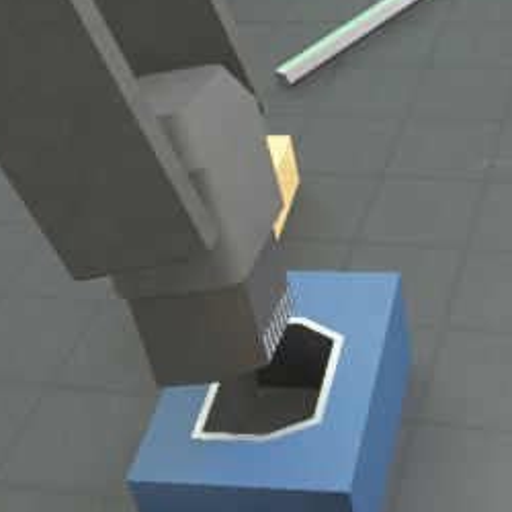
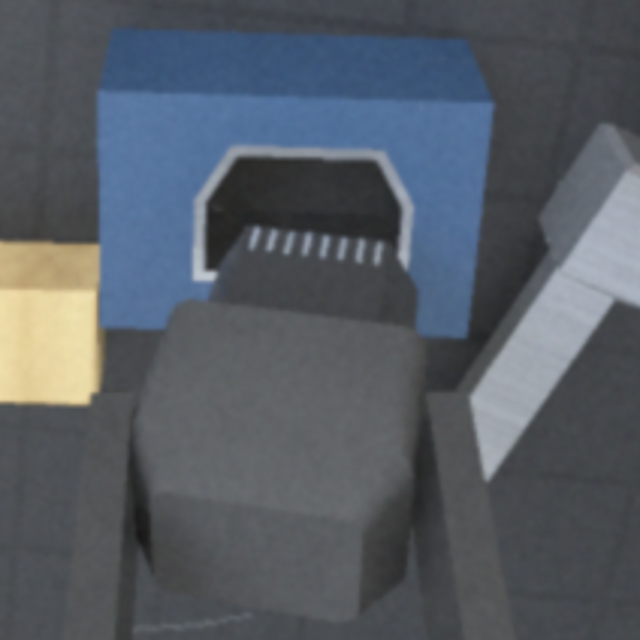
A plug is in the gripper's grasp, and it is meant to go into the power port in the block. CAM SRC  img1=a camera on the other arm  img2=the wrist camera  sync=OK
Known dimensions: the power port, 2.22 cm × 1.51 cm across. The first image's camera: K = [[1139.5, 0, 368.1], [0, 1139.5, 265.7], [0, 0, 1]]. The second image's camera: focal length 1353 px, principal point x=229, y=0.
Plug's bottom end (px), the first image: x=232, y=340
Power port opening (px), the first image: x=273, y=376
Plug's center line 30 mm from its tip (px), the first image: x=171, y=137
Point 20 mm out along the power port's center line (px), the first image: x=245, y=267
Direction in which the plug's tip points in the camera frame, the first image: [0.20, 0.88, 0.44]
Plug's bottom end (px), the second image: x=317, y=287
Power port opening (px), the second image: x=303, y=216
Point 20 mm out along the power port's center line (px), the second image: x=313, y=320
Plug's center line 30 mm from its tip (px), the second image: x=267, y=503
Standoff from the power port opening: 8.0 mm
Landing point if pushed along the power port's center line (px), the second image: x=313, y=247
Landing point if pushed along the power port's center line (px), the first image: x=244, y=381
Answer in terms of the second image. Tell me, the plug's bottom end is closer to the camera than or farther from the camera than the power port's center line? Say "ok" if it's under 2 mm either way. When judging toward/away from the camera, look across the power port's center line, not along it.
Farther
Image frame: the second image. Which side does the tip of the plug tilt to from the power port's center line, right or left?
Right
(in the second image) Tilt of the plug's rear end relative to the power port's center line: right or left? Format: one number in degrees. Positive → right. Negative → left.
-12.5
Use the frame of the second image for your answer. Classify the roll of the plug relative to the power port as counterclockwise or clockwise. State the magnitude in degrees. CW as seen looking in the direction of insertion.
Counterclockwise, 1.9°
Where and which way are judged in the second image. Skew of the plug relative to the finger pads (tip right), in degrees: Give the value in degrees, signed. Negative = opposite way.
11.9
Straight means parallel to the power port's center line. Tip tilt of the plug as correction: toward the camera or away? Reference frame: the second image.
As correction, the tip should be tilted 5.0° away from the camera.
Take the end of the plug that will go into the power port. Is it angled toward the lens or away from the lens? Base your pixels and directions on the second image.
Toward the lens
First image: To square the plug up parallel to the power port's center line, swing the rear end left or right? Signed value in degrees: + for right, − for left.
1.3
